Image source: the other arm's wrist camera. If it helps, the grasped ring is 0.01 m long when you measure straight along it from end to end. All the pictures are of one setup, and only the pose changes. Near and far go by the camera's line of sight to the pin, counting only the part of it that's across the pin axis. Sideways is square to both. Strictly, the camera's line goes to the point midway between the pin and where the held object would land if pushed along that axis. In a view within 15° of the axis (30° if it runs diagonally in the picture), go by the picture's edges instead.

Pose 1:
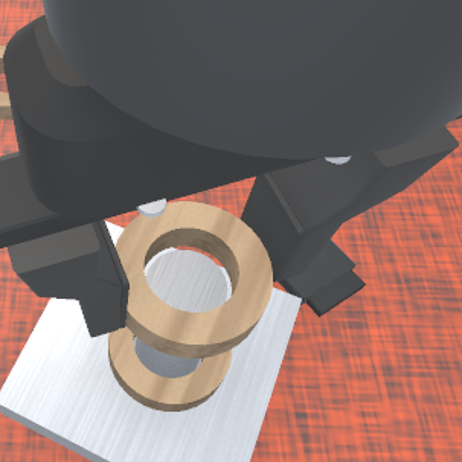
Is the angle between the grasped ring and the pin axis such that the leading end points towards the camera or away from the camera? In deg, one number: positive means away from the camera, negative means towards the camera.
0.0
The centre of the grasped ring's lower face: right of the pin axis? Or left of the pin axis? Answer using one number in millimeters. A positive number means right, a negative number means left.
0
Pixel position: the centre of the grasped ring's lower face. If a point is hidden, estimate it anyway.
(186, 285)
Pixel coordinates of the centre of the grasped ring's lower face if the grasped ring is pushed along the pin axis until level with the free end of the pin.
(186, 285)
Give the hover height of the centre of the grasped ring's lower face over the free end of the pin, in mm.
0

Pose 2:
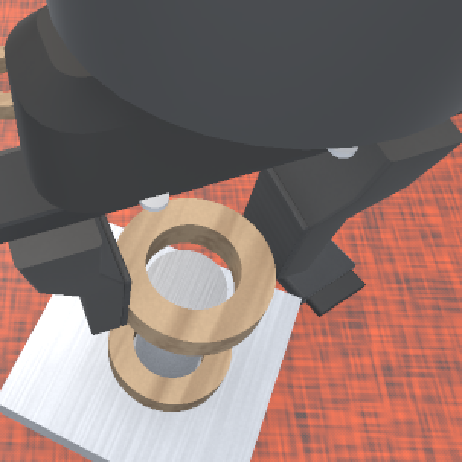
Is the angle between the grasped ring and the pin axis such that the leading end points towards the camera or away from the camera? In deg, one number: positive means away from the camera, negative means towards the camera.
0.0
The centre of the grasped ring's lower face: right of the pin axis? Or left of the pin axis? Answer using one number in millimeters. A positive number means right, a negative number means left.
0
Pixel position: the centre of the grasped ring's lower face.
(188, 282)
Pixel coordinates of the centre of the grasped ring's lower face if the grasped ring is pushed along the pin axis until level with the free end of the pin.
(187, 285)
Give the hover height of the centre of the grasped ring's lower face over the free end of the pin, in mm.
2

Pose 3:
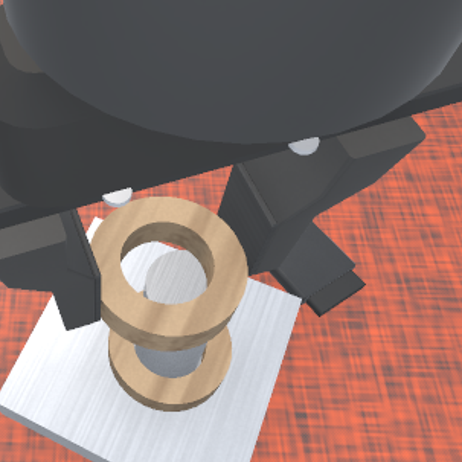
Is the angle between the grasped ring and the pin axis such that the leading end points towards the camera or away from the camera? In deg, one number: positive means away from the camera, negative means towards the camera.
-2.4
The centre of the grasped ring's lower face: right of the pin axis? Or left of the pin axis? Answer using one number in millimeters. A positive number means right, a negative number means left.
-6
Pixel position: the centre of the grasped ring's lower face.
(161, 279)
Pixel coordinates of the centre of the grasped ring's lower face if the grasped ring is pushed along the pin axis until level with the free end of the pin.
(161, 281)
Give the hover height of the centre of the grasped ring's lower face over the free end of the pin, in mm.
1

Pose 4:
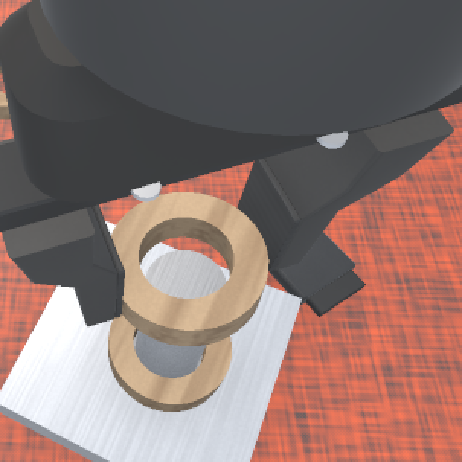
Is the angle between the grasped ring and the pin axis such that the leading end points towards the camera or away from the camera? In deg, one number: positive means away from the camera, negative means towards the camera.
-1.0
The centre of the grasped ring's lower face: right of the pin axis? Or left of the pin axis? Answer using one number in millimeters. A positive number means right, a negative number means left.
-1
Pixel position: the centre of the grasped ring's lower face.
(184, 275)
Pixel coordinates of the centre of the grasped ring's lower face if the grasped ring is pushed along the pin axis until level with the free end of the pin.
(183, 278)
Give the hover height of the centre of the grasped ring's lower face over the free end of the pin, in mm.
2

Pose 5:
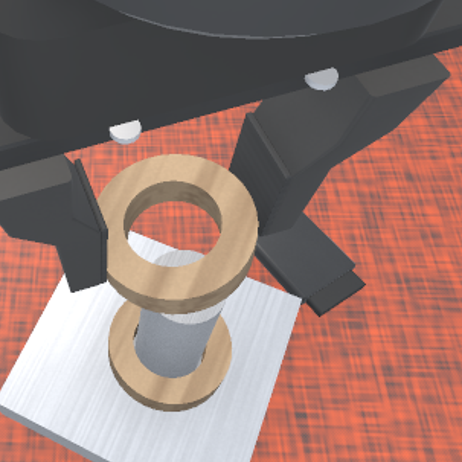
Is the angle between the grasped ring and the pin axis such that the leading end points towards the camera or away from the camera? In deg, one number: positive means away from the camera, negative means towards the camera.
4.6
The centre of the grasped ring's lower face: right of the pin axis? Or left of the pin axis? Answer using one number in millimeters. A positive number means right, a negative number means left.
-6
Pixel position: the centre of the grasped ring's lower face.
(173, 240)
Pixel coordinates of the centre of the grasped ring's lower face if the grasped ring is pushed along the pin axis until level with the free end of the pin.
(169, 260)
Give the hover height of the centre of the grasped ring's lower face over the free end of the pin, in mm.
11

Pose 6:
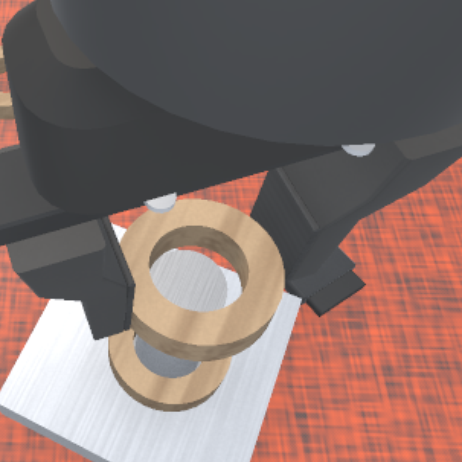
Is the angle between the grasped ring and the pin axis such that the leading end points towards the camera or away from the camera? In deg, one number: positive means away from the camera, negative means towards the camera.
-1.8
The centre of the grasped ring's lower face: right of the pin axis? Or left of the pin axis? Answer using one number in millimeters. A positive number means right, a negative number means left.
2
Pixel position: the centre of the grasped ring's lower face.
(193, 285)
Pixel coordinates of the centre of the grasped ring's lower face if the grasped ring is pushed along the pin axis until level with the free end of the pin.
(190, 295)
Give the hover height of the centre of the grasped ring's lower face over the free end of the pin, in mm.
6
